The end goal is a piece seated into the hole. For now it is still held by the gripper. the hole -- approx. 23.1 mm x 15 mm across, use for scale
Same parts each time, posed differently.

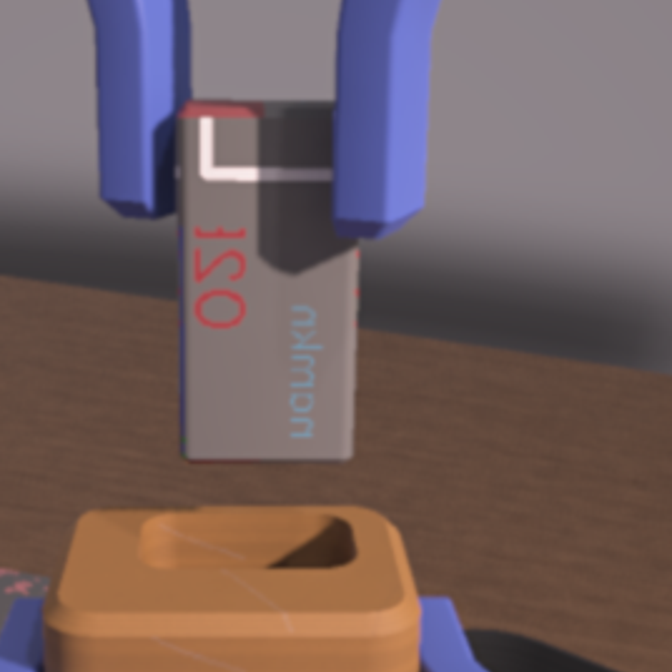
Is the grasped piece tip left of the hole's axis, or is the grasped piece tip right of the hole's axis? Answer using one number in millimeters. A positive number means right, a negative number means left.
1.8
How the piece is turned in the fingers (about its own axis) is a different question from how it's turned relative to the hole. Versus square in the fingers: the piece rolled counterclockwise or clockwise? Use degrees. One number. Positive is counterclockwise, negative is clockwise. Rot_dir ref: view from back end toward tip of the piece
26
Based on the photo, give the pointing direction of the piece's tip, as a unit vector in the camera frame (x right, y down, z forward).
[0.00, 0.95, 0.30]

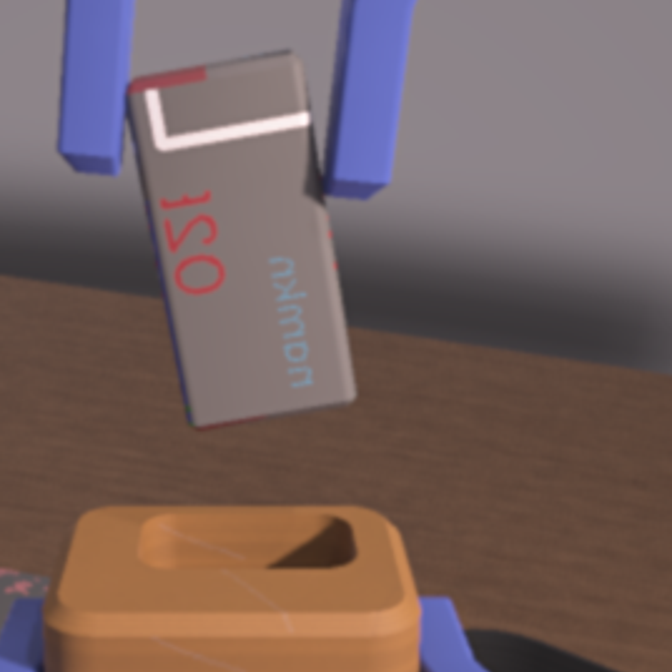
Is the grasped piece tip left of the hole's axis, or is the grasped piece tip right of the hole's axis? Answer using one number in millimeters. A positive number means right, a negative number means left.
2.5
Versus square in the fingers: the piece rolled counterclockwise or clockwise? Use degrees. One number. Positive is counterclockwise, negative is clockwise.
0
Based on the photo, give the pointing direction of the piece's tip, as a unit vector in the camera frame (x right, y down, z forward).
[0.17, 0.94, 0.30]

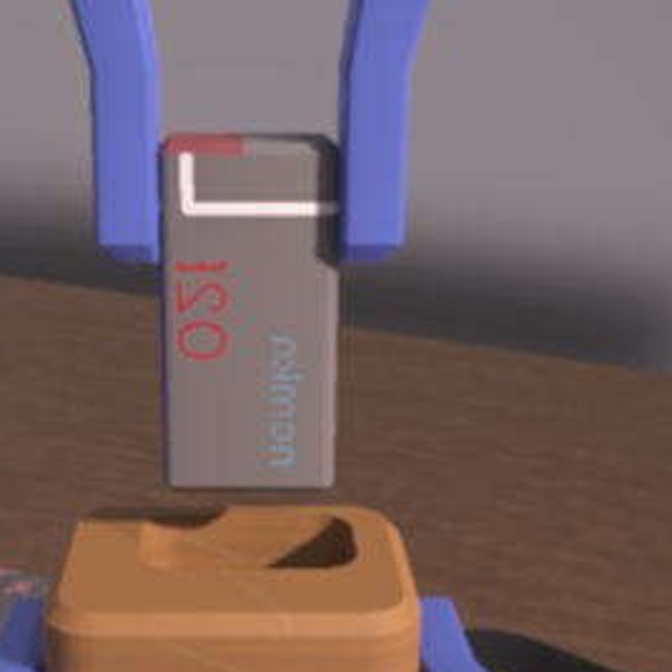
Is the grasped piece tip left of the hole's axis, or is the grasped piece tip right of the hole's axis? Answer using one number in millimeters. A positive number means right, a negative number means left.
0.0
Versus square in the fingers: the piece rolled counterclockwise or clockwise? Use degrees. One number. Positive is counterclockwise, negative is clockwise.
0
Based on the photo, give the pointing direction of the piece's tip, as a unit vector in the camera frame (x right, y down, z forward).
[0.00, 0.95, 0.30]

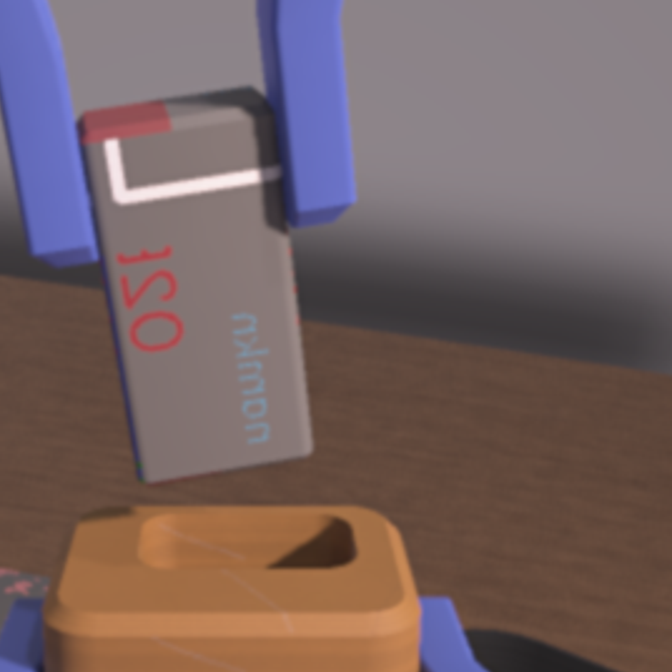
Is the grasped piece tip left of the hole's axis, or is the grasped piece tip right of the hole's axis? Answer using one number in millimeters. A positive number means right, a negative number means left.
-2.7
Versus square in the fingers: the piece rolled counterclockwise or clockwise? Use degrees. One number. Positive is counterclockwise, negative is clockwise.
0
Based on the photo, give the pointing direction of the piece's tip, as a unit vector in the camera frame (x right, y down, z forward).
[0.12, 0.89, 0.43]

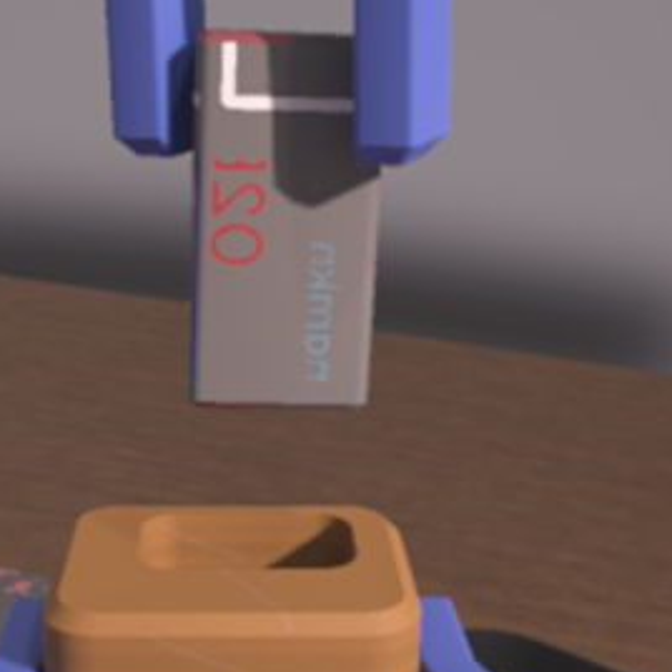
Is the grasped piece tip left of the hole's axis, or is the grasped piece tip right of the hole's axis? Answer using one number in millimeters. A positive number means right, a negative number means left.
2.7
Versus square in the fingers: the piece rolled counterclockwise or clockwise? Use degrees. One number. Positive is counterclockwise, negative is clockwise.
29
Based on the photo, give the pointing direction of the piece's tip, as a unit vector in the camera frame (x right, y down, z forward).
[-0.04, 0.96, 0.29]

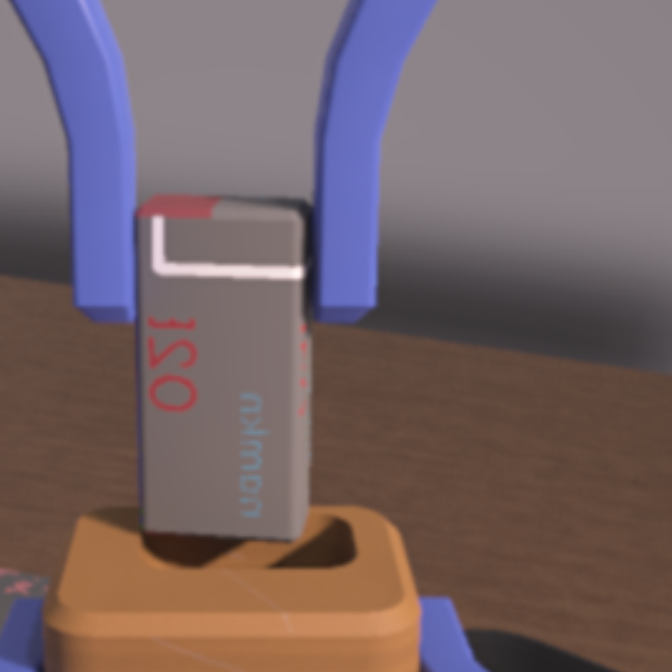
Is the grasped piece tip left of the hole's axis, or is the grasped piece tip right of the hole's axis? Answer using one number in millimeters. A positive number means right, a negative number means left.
-2.4
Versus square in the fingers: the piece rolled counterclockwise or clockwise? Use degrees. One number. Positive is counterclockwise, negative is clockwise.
-9
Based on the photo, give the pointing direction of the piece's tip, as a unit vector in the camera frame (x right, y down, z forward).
[0.00, 0.95, 0.30]

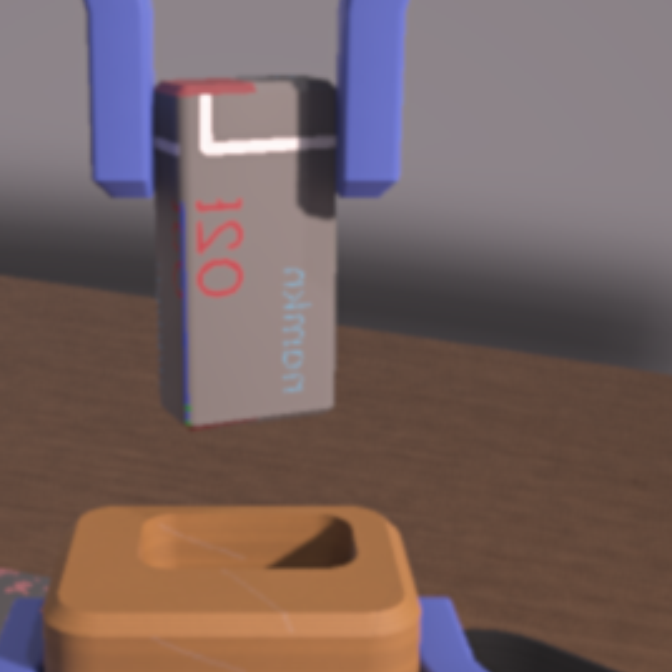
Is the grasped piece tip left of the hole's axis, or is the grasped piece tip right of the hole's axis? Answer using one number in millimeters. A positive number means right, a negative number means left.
-0.1
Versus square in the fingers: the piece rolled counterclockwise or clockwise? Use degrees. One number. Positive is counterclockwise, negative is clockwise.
21
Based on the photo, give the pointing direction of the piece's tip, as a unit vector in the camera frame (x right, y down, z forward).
[0.01, 0.95, 0.30]
